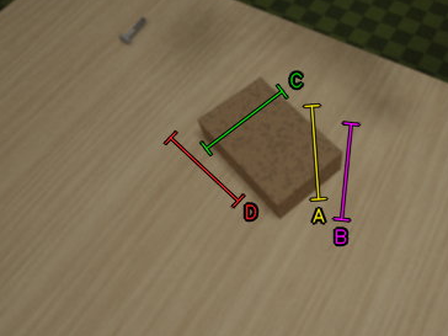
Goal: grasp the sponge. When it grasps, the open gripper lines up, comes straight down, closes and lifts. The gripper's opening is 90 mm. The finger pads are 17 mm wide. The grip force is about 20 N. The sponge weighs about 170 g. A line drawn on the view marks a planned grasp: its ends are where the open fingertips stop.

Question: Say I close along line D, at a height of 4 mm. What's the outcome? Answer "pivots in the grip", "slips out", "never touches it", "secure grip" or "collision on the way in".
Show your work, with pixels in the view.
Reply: Open fingertips: (170, 137) and (238, 201)
Way in: clear.
Between the pads: nothing. They close 7 mm to the side of it.
Answer: never touches it
